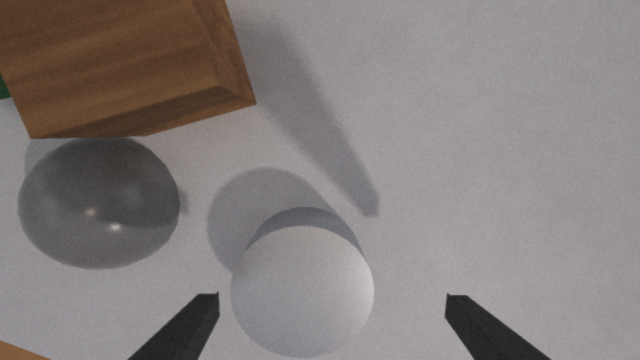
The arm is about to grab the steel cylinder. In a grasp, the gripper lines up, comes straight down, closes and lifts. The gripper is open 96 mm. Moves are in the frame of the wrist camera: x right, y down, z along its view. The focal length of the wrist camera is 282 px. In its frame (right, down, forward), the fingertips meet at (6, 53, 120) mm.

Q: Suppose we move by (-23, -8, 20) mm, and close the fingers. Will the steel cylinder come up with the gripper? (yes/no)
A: yes

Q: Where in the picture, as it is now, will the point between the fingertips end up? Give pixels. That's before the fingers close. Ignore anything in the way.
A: (285, 269)

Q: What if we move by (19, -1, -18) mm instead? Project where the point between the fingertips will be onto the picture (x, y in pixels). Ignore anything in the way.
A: (387, 322)

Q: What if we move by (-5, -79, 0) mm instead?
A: (322, 119)
